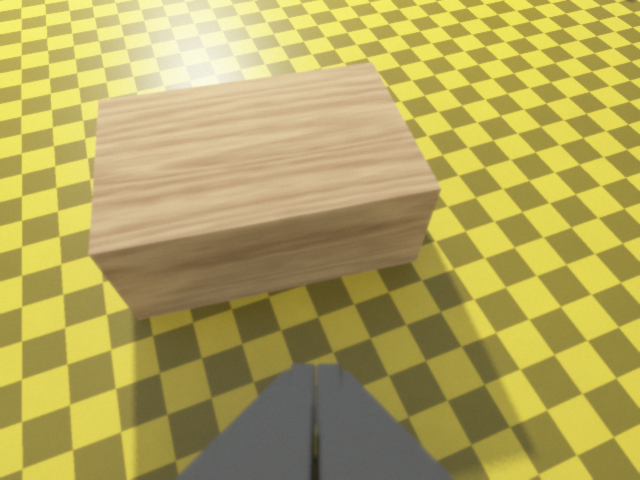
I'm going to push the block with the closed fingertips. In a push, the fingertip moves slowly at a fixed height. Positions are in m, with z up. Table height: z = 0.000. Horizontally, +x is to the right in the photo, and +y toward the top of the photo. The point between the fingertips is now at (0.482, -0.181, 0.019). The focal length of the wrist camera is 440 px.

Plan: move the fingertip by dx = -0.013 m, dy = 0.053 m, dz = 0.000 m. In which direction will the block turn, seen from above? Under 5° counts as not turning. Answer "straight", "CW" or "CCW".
straight
